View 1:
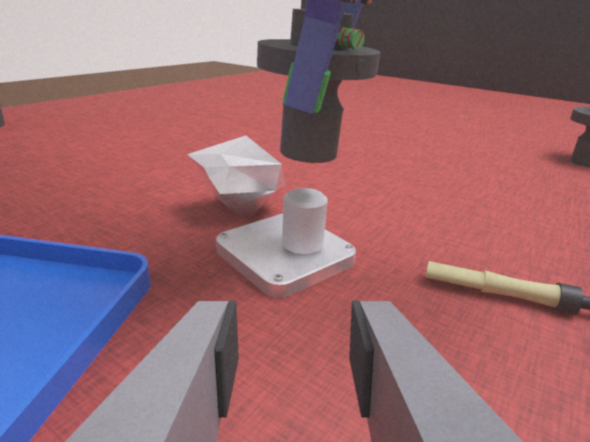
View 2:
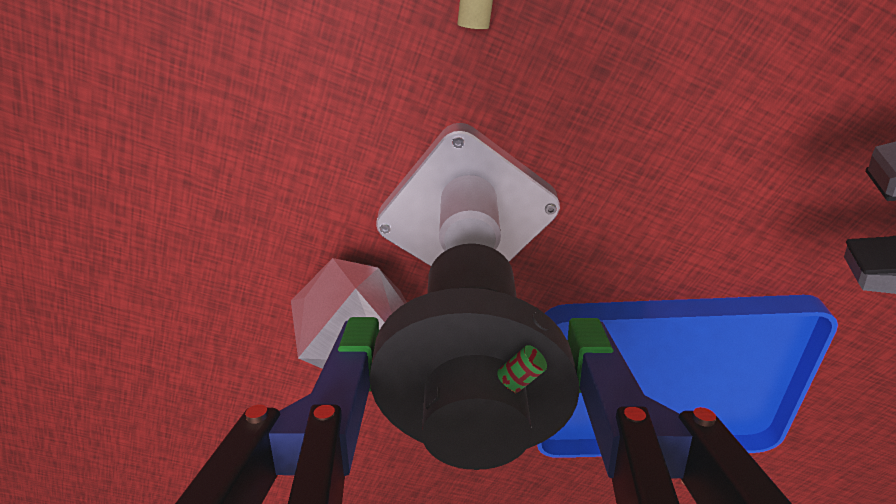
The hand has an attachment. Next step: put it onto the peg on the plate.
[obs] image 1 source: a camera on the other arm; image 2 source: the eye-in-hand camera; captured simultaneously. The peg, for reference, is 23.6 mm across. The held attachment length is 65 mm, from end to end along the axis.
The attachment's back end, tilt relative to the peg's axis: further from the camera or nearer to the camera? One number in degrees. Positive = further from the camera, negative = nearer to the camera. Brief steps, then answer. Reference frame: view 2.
If it were straight, the attachment would be seen about 39° from end-on
It's seen about 37° from end-on
Its back end leans 39 - 37 = 2° nearer to the camera, so its leading end points further from the camera
=> -2

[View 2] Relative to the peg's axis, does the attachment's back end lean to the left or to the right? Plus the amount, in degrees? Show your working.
Leading end at (470, 278)
50 mm back along its center line: (474, 389)
If it were straight, that would be at (474, 394)
The difference has a component of 1.0 px to the right
At about 3.71 px/mm, that's 1.0 / 3.71 = 0.3 mm
Its back end leans asin(0.3 / 50) = 0° that way
=> 0°

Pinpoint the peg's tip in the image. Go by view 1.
(305, 195)

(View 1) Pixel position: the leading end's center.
(308, 153)

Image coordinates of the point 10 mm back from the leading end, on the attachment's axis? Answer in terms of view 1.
(310, 134)

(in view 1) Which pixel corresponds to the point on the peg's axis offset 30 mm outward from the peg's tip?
(309, 140)

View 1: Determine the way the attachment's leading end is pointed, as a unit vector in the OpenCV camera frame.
[-0.09, 0.88, 0.47]

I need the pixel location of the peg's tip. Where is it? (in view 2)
(470, 239)

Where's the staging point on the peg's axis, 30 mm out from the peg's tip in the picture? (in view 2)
(471, 291)

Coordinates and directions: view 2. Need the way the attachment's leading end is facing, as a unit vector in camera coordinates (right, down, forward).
[0.01, -0.56, 0.83]

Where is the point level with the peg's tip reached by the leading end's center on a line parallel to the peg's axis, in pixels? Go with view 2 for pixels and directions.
(469, 240)

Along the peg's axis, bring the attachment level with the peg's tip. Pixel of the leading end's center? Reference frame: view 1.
(305, 195)
